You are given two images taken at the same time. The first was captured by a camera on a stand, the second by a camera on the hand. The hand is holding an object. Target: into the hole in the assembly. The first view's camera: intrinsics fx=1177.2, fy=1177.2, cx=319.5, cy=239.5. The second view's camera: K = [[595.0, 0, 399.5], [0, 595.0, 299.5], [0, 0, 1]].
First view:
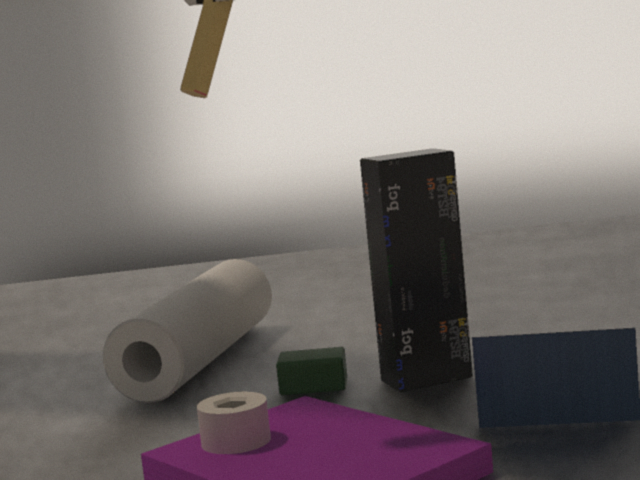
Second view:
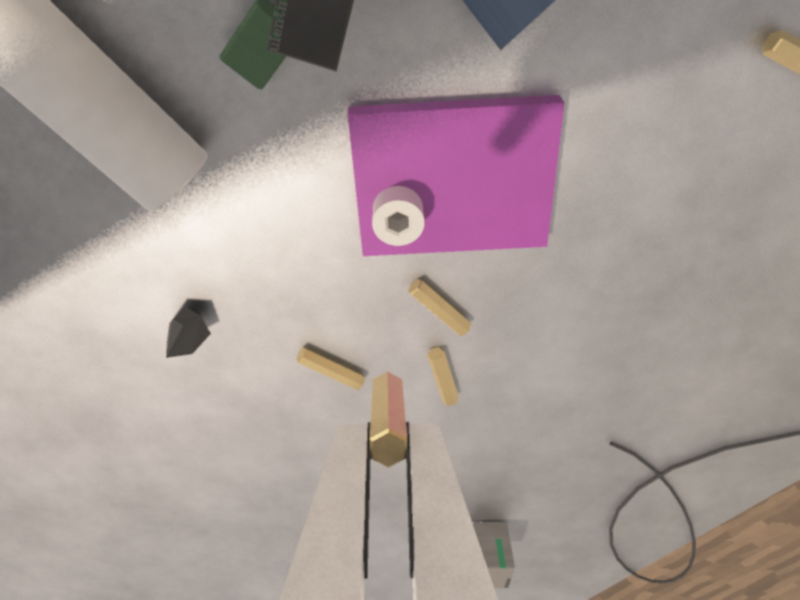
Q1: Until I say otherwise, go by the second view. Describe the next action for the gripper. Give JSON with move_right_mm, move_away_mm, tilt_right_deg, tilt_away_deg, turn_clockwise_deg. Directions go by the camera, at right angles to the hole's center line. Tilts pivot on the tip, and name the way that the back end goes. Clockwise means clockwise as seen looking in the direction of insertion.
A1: {"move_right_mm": 4.4, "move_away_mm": 2.1, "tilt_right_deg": -1, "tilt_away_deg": 25, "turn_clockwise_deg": -3}
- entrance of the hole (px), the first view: (231, 402)
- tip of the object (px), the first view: (193, 94)
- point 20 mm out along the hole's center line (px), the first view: (223, 336)
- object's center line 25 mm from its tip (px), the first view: (215, 11)
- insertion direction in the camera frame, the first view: [0.10, 0.98, 0.16]
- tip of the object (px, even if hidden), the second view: (387, 386)
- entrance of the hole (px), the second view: (398, 223)
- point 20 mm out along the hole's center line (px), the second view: (399, 251)
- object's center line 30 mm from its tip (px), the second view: (388, 434)
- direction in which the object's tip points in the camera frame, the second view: [-0.03, -0.22, 0.97]
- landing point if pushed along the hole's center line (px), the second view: (387, 219)
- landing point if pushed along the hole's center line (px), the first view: (229, 397)

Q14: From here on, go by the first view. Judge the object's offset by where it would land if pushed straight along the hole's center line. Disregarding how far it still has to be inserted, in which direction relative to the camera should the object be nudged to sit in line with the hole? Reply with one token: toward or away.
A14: toward
